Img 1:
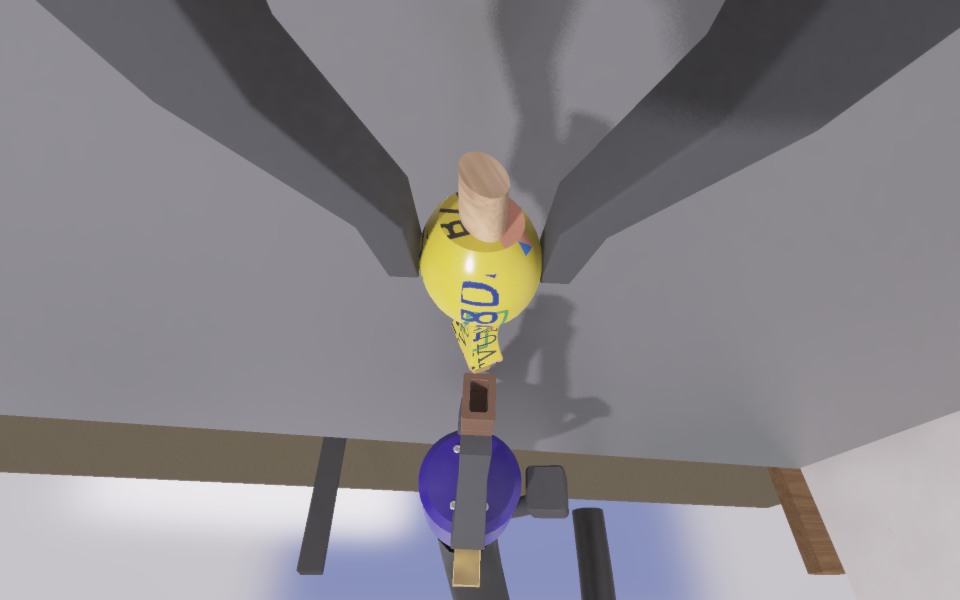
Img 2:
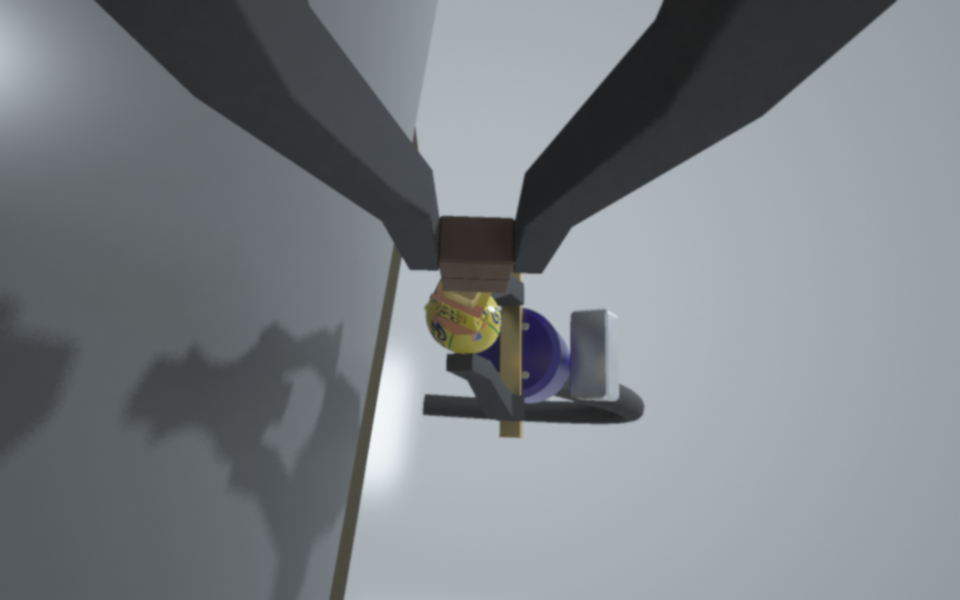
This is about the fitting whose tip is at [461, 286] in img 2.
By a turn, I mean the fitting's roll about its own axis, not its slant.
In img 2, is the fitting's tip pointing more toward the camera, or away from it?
toward

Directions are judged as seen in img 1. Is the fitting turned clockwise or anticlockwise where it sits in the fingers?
anticlockwise

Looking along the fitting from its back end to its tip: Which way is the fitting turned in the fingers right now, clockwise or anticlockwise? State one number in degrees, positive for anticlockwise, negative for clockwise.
22.7

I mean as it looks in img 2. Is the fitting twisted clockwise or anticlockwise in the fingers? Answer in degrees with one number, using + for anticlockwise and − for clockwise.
-22.7

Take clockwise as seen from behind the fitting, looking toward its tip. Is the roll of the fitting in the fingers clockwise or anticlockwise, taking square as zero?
anticlockwise
